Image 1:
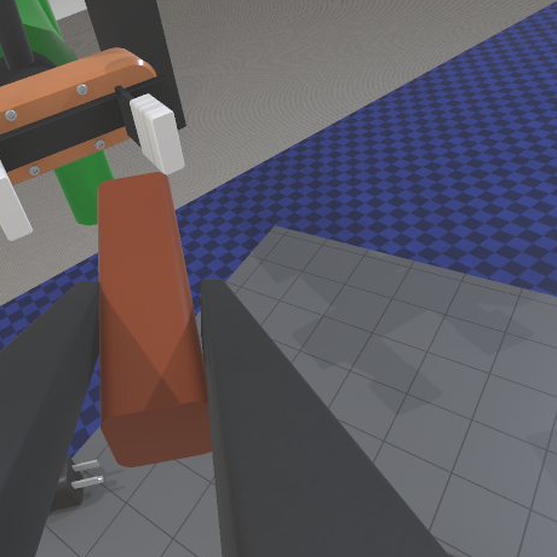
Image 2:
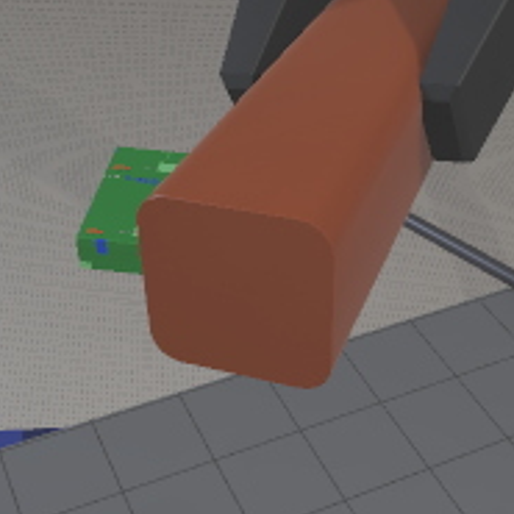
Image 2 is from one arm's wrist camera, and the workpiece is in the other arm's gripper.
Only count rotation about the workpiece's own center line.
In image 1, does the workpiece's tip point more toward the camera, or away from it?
Away
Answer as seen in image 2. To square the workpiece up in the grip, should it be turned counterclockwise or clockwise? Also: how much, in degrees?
Counterclockwise, 7°
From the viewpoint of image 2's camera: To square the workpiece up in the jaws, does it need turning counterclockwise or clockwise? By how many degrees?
Counterclockwise, 7°
